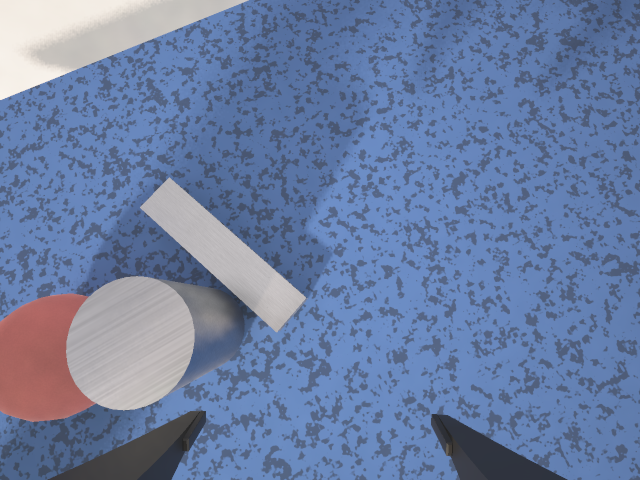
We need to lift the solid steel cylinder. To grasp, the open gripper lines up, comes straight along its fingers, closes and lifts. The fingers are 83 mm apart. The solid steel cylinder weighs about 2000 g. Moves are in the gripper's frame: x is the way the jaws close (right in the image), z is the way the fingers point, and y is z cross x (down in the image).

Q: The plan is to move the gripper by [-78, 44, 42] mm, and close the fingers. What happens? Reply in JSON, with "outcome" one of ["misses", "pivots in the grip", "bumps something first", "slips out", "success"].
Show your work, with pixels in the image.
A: Open fingertips: [85, 448] and [247, 451]
Their height above the table: 67 mm
Way in: clear.
Between the pads: nothing. They close 25 mm to the side of it.
Answer: {"outcome": "misses"}

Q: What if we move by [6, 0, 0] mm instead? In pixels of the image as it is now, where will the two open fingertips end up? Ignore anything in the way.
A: [222, 416] and [447, 419]

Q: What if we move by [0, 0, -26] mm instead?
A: [175, 467] and [458, 472]

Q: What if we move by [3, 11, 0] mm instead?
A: [215, 443] and [438, 447]

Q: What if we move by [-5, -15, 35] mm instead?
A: [220, 343] and [397, 344]
